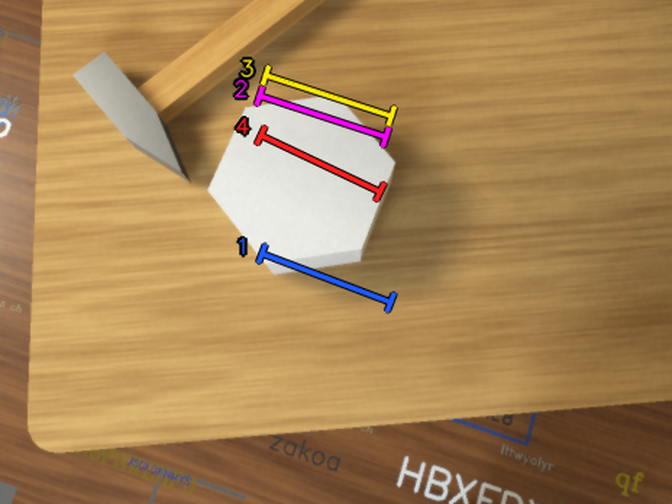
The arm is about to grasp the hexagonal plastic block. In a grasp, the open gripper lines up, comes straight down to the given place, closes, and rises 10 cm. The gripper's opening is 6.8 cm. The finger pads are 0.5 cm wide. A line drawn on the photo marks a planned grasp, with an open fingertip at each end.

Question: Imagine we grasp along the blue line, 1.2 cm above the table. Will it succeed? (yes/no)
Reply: no
